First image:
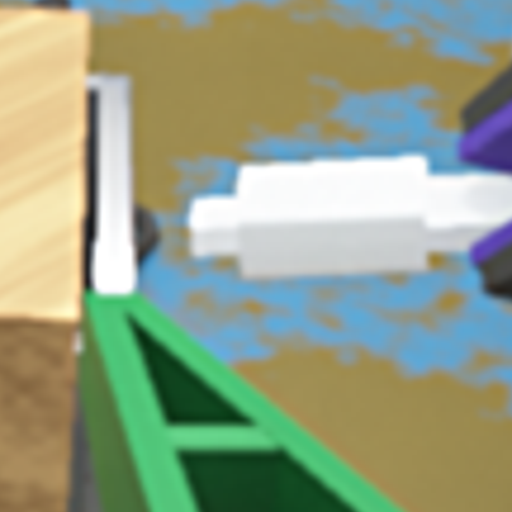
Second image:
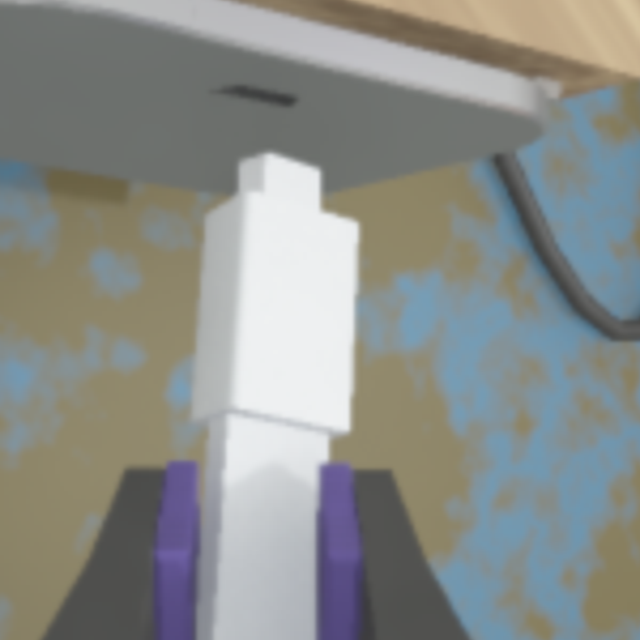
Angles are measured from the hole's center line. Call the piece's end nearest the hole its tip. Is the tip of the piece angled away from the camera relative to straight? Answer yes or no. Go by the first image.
yes
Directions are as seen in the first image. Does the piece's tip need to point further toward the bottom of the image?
No
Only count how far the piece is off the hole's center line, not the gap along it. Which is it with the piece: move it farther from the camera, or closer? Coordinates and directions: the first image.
Move it farther from the camera, 2 mm.
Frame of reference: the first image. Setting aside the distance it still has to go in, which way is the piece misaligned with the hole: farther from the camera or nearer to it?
Nearer
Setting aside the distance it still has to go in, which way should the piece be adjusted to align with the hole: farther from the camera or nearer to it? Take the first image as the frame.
Farther
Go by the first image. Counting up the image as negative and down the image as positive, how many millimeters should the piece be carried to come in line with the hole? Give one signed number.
+4 mm
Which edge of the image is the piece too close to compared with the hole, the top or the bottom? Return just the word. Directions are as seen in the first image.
top
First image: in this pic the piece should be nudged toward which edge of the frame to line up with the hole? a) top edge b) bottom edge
b
